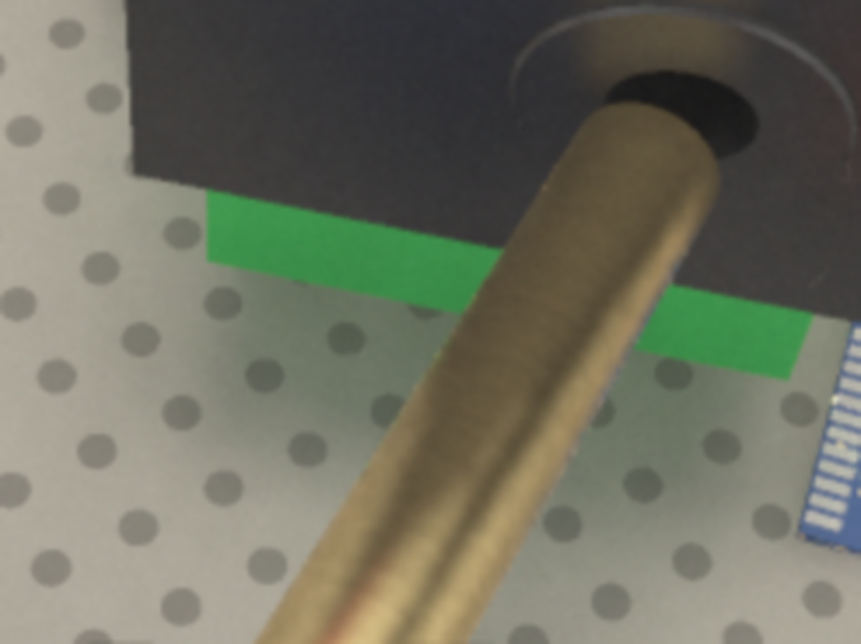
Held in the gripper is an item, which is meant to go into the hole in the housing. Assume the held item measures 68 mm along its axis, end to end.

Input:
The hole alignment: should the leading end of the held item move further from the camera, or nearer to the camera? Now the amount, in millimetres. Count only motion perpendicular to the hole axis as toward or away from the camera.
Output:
2 mm nearer
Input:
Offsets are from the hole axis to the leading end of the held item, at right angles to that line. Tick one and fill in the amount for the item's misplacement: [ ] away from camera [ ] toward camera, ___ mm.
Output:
Away from camera, 2 mm
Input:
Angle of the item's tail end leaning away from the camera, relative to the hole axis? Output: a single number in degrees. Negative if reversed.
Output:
-15.4
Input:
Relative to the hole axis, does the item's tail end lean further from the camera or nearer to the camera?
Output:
nearer
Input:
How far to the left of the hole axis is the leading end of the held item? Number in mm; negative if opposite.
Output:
2
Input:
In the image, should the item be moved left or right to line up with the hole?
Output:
Right
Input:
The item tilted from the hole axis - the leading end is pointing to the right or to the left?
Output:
right
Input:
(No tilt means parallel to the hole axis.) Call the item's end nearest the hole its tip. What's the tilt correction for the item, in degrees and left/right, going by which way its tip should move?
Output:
13.8° left
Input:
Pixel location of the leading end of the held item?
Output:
x=647, y=166
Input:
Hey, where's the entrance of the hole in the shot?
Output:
x=680, y=117
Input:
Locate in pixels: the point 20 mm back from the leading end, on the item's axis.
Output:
x=542, y=341
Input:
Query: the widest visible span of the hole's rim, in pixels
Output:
158
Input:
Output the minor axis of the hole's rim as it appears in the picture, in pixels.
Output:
88
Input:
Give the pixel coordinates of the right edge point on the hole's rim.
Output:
x=758, y=130
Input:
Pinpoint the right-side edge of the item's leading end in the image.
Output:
x=718, y=191
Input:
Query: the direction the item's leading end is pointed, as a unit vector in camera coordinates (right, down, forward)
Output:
[0.41, -0.62, 0.67]
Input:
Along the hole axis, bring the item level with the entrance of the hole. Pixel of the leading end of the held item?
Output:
x=654, y=125
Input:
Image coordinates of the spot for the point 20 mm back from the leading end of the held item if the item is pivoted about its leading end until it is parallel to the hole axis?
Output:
x=602, y=405
